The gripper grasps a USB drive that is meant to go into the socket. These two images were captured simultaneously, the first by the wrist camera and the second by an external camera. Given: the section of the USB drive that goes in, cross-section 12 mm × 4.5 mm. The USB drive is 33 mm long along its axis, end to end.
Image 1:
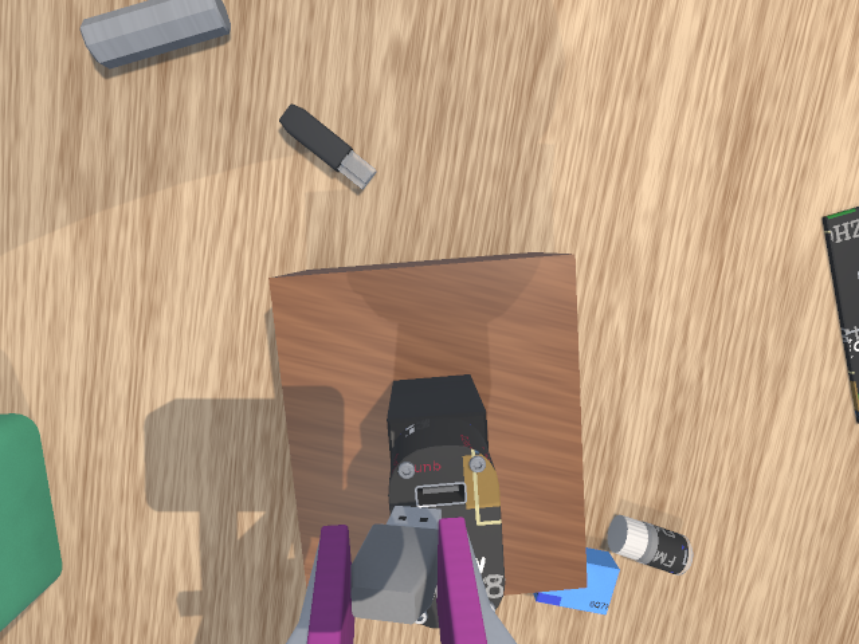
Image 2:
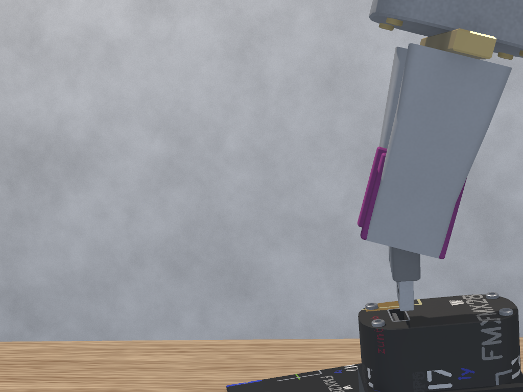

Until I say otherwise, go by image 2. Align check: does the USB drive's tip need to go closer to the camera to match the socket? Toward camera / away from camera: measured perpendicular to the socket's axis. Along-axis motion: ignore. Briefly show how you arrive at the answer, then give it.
Image 2: tip at (405, 302), socket at (398, 314)
Image 1: tip at (418, 515), socket at (441, 494)
Let g be the gap along the axis, d the offset away from image 2's camera, and s the offset to the right in image 2
s ≈ 2.5 mm
In image 2 it looks 4.1 mm out along the axis: 0.95 g + 0.31 d = 4.1
In image 1 it looks -6.3 mm across the axis (right is positive): 0.99 d - 0.15 s = -6.3
Solving: g = 6.3 mm, d = -6.0 mm
So: no
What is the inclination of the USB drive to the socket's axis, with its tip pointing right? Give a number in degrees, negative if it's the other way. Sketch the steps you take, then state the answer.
Tip at (405, 302)
10 mm back along its center line: (404, 275)
If it were straight, that would be at (403, 272)
The difference has a component of 1.1 px right
At about 3.08 px/mm, that's 1.1 / 3.08 = 0.4 mm
Its back end leans asin(0.4 / 10) = 2° that way, so its tip points left
So: -2
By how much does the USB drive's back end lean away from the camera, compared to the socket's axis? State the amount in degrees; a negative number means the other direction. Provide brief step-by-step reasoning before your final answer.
If it were straight, the USB drive would be seen about 72° from end-on
It's seen about 60° from end-on
Its back end leans 72 - 60 = 12° closer to the camera, so its tip points farther from the camera
So: -12
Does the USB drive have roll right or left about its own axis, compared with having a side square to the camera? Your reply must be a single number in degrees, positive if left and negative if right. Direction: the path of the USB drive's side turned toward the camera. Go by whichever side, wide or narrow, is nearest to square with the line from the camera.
-5
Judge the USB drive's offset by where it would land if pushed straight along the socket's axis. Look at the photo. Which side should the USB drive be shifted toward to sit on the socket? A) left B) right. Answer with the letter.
A
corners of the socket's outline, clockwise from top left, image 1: (416, 487), (464, 483), (465, 501), (418, 505)
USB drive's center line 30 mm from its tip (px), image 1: (386, 596)
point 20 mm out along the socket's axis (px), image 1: (445, 537)
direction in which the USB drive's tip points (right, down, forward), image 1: [0.18, -0.16, 0.97]
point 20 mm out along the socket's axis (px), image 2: (394, 257)
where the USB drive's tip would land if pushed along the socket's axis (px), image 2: (406, 320)
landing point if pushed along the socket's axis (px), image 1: (418, 502)
